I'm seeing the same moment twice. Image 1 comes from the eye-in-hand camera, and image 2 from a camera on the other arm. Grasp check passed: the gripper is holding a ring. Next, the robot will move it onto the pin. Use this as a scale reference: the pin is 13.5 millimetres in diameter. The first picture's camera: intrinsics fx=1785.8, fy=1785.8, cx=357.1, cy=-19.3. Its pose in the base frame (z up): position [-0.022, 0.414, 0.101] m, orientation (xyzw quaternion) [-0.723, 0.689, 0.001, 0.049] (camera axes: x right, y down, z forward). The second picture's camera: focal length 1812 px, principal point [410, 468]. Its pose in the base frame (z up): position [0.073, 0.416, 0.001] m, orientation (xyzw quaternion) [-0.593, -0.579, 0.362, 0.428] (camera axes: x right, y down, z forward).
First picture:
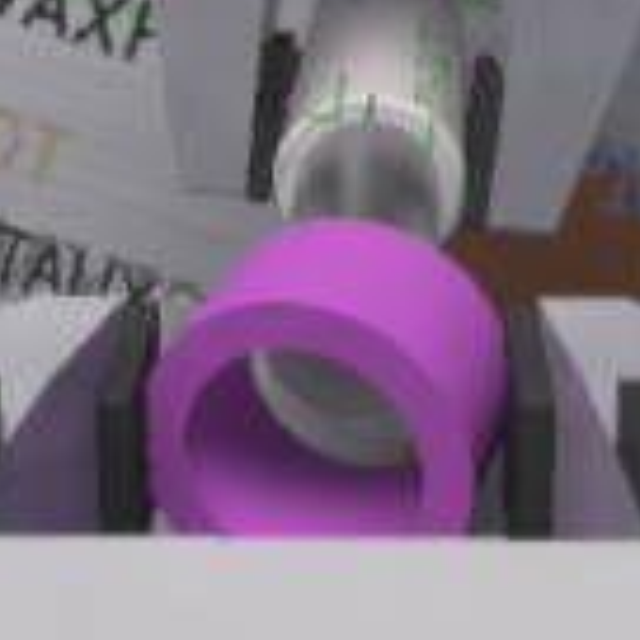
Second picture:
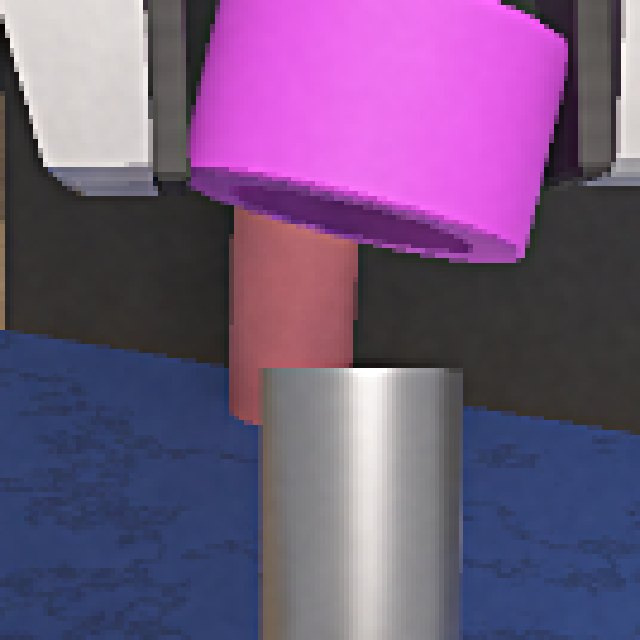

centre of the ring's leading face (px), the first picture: [357, 364]
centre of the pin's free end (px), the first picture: [350, 342]
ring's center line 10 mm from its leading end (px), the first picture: [316, 435]
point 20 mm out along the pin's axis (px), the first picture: [334, 487]
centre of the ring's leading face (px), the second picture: [351, 220]
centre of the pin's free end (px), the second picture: [361, 370]
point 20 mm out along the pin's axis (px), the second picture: [363, 67]
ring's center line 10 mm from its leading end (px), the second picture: [386, 69]
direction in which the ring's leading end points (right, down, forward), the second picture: [-0.23, 0.97, 0.00]
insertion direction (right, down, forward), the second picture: [-0.01, 1.00, 0.02]
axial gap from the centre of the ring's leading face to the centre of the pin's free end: 10 mm
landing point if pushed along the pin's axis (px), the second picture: [350, 368]
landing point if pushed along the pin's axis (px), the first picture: [364, 302]
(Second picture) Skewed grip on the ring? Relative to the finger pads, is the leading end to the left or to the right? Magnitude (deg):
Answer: left, 15.0 degrees
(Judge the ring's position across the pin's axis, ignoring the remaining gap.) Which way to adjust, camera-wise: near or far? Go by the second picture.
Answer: Far.
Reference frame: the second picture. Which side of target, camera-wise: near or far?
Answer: Near.
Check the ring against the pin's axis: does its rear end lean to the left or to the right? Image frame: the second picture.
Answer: right
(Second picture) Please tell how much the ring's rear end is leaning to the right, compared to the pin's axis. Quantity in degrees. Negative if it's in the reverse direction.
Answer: 12.7
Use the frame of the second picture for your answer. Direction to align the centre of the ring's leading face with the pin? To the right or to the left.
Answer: right
